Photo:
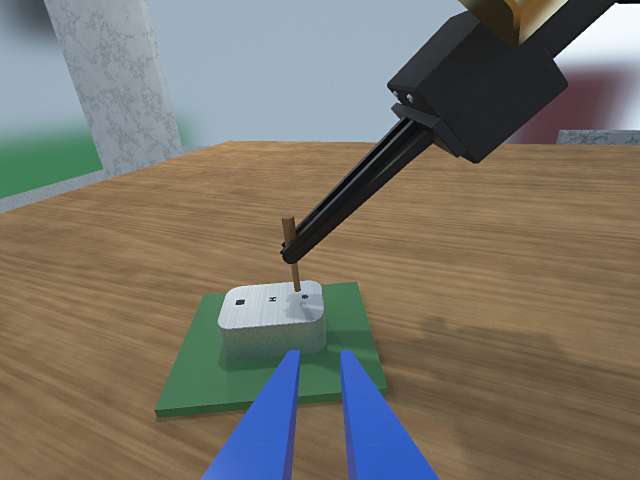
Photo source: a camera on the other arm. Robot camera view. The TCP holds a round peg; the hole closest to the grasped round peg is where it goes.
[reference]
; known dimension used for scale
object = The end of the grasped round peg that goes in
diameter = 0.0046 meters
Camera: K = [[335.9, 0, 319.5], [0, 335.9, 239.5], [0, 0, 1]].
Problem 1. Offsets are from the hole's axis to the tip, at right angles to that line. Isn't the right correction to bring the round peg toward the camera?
Yes
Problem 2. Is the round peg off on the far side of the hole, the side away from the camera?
Yes
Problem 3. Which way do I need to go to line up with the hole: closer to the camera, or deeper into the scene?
Closer to the camera.
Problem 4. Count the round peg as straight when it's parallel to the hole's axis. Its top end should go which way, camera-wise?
Toward the camera.
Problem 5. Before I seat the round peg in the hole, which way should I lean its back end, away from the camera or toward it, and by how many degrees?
Toward the camera, by 3 degrees.
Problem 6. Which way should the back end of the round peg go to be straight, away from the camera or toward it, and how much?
Toward the camera, 3 degrees.
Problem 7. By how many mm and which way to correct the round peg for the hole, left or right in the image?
4.7 mm right
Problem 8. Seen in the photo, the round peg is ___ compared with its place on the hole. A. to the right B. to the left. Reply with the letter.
B
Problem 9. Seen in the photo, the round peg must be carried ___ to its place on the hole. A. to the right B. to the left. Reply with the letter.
A
